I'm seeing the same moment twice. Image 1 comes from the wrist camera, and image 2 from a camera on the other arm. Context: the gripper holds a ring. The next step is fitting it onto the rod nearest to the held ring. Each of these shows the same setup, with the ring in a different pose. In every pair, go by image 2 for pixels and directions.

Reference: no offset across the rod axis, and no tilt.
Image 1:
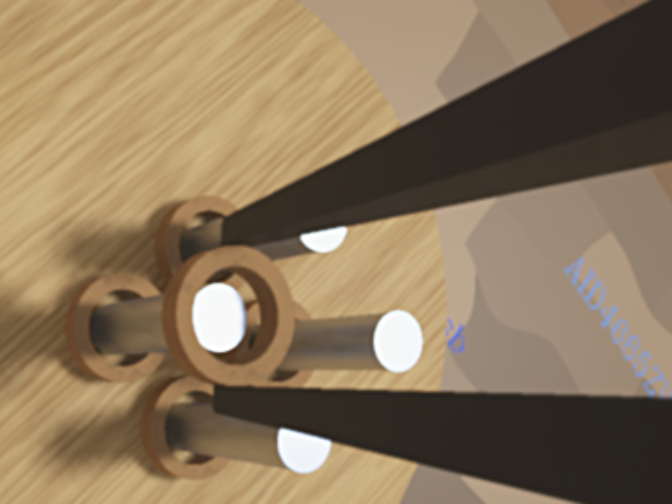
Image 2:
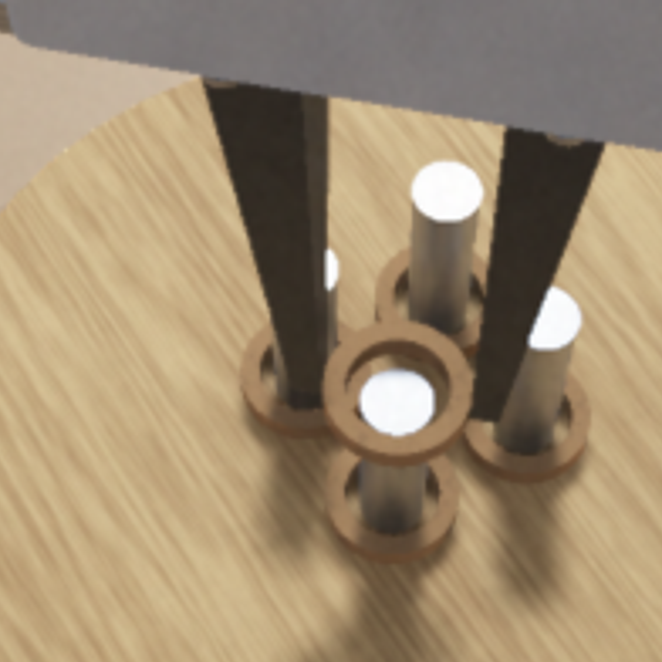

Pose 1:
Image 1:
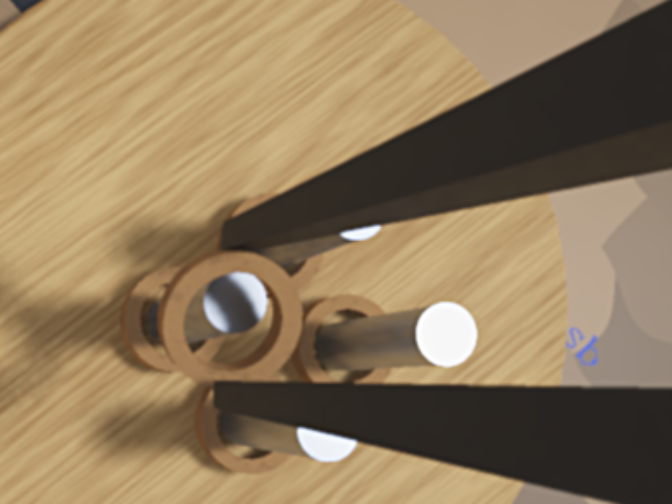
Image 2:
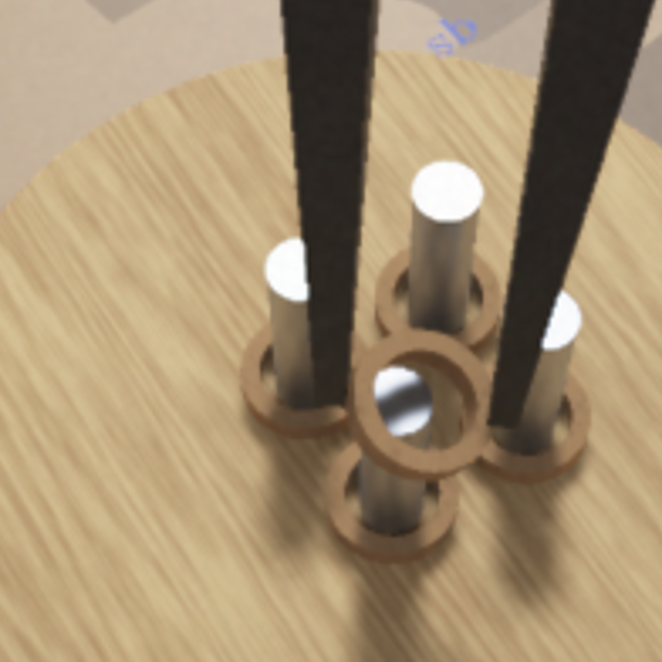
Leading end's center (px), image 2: [416, 411]
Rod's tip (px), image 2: [397, 401]
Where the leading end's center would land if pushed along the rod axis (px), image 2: [415, 421]

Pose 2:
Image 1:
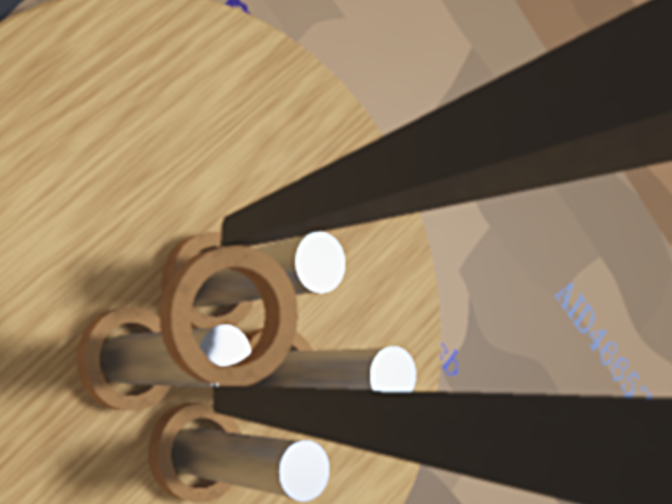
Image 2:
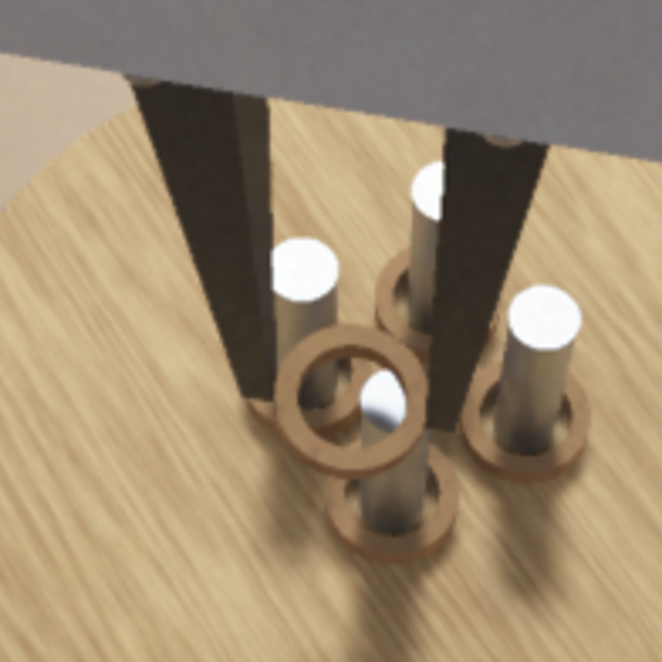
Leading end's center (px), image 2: [350, 407]
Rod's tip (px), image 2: [397, 401]
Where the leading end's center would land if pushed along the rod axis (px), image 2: [350, 428]
